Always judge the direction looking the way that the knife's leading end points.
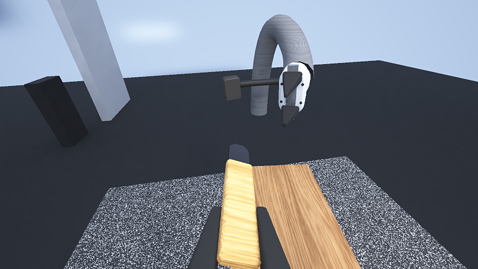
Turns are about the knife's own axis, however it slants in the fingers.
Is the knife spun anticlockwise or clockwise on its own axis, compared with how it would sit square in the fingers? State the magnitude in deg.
18° clockwise
